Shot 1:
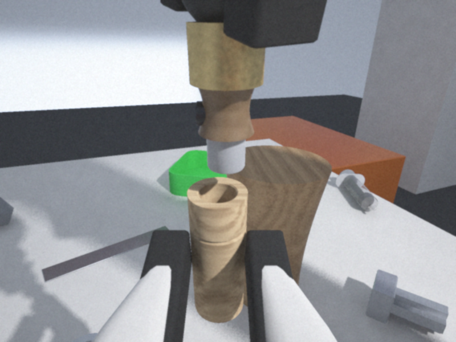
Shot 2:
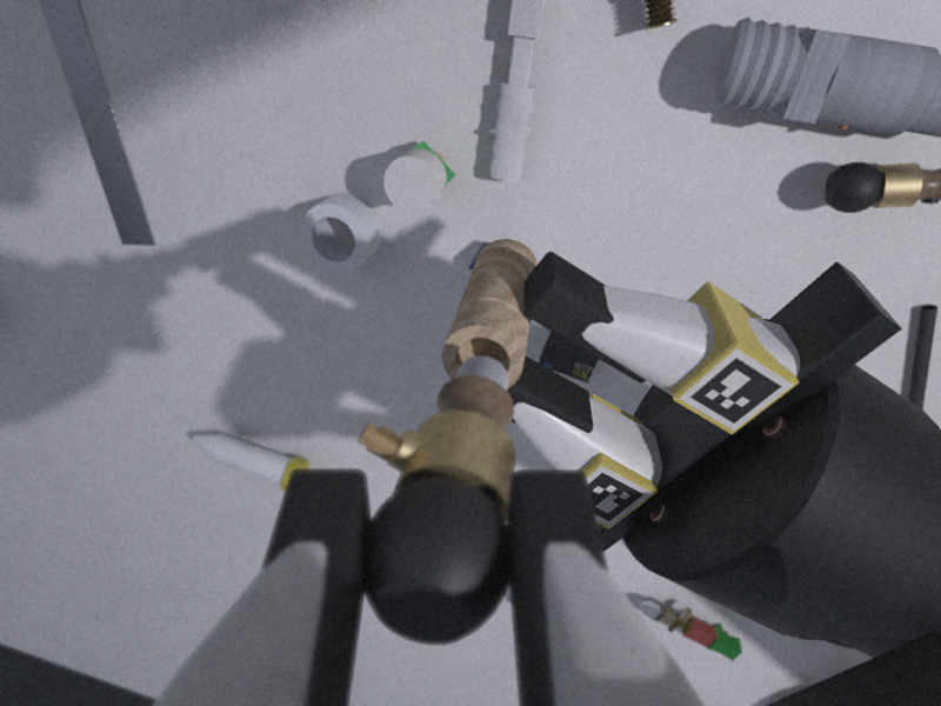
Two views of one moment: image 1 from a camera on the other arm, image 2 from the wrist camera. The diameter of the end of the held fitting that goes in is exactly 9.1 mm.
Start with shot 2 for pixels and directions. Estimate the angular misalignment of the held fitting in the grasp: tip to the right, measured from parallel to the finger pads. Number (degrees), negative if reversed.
10
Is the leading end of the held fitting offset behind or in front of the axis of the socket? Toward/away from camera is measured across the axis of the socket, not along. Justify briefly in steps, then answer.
Shot 2: tip at (483, 376), socket at (482, 361)
Shot 1: tip at (226, 165), socket at (217, 191)
Let g be the gap along the axis, d the offset away from shot 2's camera, and s the offset to the right in shot 2
s ≈ 0.8 mm
In shot 2 it looks 2.5 mm out along the axis: 0.57 g + 0.82 d - 0.01 s = 2.5
In shot 1 it looks 6.2 mm out along the axis: 0.85 g - 0.18 d - 0.49 s = 6.2
Solving: g = 7.3 mm, d = -2.0 mm
=> In front
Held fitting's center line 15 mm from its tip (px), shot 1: (226, 104)
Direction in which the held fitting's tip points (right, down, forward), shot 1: [0.00, 0.88, 0.47]
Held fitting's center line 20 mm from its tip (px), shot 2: (463, 452)
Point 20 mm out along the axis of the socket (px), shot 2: (464, 429)
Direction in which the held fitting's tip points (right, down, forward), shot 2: [0.17, -0.54, 0.83]
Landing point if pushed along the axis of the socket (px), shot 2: (488, 353)
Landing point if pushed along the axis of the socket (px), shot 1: (226, 191)
